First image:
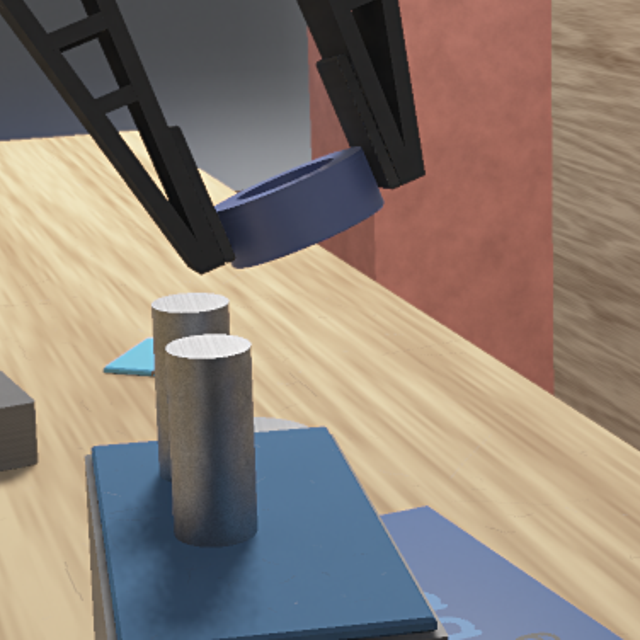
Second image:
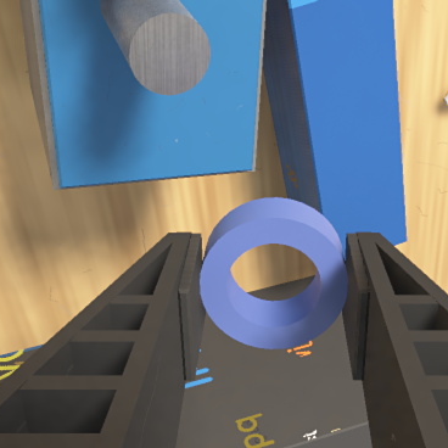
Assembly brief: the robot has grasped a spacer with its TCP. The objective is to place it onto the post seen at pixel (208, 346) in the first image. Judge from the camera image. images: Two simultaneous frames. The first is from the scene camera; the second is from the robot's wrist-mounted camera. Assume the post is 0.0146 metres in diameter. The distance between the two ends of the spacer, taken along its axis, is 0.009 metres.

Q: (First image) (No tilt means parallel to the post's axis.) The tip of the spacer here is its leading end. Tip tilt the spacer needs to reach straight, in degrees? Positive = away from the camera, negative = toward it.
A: +6°
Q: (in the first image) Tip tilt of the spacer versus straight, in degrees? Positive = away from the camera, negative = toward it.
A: -6°
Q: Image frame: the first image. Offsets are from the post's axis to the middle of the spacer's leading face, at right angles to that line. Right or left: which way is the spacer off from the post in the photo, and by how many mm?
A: Right, 16.8 mm
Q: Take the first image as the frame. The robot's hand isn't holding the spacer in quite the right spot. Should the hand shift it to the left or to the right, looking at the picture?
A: It should shift it to the left.
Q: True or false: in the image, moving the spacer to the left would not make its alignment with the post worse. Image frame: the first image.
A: True
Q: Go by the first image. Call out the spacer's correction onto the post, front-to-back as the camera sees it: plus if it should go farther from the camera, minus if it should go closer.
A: +27.7 mm
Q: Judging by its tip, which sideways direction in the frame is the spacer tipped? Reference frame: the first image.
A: Right
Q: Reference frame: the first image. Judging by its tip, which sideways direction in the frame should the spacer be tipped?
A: Left
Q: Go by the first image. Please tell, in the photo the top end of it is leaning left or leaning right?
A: left
